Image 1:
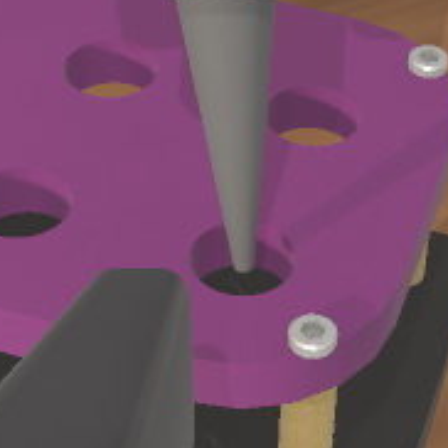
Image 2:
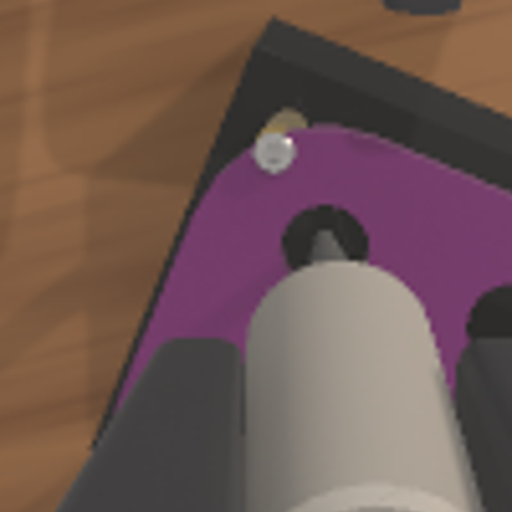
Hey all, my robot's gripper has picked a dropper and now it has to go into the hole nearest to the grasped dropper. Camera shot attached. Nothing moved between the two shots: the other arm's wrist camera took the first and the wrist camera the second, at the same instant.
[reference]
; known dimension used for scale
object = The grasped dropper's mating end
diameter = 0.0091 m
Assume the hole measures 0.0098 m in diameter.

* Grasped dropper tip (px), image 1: (244, 266)
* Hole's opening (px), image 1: (242, 257)
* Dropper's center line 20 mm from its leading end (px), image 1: (231, 75)
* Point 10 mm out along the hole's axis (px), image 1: (244, 176)
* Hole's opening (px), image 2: (324, 250)
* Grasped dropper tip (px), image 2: (324, 237)
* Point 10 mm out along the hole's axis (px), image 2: (322, 265)
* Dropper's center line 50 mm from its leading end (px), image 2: (350, 436)
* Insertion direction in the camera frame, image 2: [0.06, -0.16, 0.98]
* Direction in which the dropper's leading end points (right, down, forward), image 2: [0.00, -0.31, 0.95]
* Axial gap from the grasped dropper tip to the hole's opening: 0 mm
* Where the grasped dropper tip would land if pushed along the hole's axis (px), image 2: (324, 236)
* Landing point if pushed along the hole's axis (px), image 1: (244, 268)
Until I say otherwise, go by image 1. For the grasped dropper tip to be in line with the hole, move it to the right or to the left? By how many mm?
0 mm
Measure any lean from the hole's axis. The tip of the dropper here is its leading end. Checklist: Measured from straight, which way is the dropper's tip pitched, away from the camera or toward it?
The tip is pitched 9° toward the camera.
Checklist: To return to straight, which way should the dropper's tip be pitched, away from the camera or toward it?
The tip should be pitched 9° away from the camera.
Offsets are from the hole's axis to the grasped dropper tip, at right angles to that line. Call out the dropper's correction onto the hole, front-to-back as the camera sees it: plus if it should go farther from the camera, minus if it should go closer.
+1 mm
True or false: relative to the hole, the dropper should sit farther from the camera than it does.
True
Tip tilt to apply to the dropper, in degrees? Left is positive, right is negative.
+4°
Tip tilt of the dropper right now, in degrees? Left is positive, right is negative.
-4°
